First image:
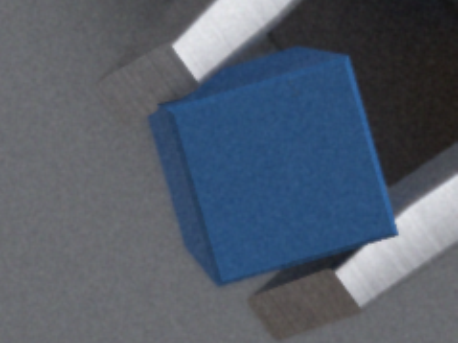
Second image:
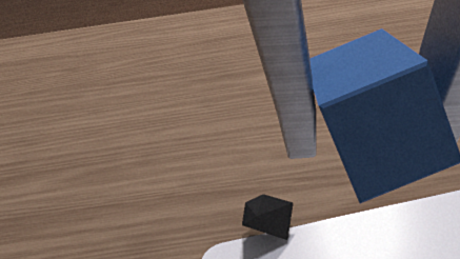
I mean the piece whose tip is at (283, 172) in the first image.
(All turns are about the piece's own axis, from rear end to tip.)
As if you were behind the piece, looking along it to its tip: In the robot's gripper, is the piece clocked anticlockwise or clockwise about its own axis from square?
anticlockwise

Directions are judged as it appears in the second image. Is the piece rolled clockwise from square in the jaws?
no

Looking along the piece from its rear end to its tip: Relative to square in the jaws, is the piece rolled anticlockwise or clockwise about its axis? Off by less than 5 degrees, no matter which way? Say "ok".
anticlockwise
